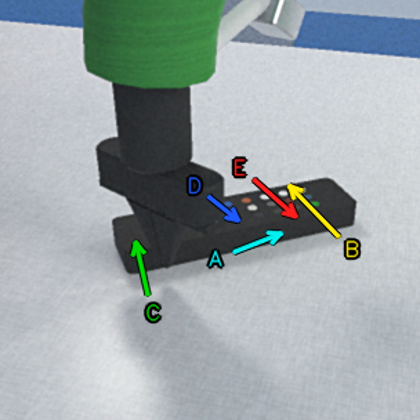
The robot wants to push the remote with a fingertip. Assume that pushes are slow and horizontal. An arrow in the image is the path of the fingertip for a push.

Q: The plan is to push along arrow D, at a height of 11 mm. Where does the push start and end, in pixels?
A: From (209, 197) to (238, 220)

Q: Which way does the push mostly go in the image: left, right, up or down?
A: right

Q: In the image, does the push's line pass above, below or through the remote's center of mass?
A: Through it

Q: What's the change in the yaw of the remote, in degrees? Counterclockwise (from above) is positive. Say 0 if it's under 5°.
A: 0
